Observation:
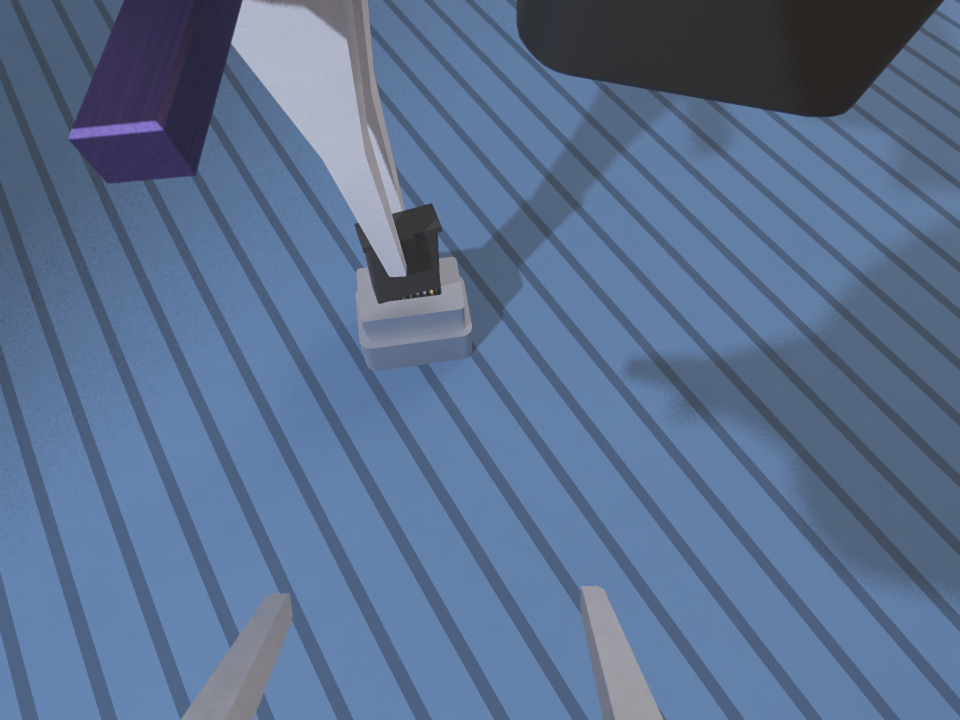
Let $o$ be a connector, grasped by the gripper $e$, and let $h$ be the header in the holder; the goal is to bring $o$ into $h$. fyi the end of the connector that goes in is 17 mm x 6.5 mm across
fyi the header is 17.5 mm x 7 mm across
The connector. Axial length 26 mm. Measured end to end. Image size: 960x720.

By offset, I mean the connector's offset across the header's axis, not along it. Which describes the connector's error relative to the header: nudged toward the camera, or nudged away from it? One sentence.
It's nudged toward the camera.

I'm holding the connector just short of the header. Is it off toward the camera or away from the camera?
It's off toward the camera.

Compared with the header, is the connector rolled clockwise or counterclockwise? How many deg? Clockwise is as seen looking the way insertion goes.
11° counterclockwise

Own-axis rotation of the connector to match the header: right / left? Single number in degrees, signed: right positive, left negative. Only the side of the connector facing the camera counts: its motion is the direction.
-11

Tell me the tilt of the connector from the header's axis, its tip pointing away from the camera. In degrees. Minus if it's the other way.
3

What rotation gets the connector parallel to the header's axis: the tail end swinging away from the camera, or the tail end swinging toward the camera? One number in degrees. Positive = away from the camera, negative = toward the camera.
3

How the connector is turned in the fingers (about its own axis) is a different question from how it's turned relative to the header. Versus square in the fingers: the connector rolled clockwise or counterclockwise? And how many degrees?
20° counterclockwise

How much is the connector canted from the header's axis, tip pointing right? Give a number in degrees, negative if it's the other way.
-1

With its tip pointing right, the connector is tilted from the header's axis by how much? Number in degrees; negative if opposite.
-1
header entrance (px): x=409, y=288
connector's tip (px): x=406, y=285
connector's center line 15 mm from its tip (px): x=401, y=252
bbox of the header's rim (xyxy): [377, 274, 442, 302]
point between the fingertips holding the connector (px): x=400, y=254
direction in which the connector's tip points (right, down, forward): [-0.03, 0.44, 0.90]
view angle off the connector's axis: 33°
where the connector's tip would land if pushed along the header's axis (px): x=409, y=304
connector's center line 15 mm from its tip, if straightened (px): x=400, y=249
